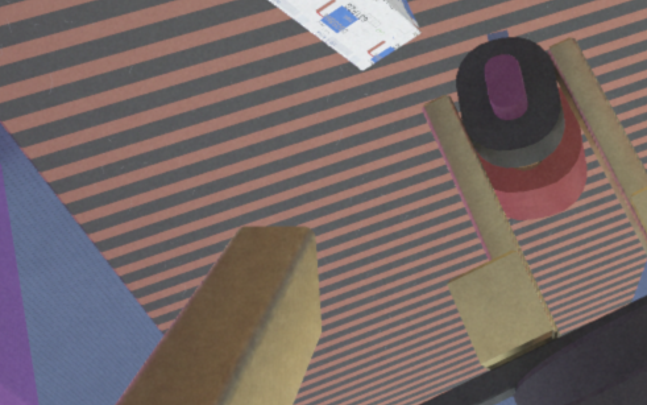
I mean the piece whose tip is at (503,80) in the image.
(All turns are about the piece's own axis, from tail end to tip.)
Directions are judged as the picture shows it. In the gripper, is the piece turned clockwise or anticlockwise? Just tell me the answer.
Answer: clockwise
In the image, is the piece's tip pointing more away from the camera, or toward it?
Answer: toward
